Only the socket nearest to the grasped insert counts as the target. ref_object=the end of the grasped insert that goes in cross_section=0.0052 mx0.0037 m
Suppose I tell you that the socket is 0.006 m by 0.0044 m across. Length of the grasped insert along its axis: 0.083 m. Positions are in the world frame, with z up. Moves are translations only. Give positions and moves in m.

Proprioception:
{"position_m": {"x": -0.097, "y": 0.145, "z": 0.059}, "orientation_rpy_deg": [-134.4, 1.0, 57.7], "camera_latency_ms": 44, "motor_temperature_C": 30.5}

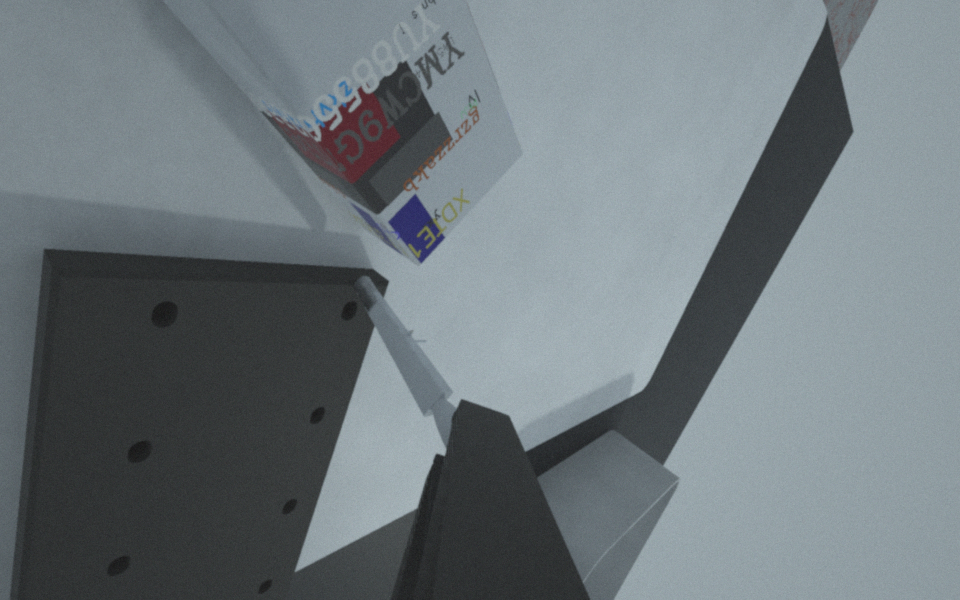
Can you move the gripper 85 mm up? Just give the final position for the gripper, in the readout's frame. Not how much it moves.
{"x": -0.097, "y": 0.145, "z": 0.144}
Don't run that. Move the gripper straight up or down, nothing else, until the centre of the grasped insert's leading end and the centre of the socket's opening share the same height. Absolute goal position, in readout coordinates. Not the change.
{"x": -0.097, "y": 0.145, "z": 0.058}
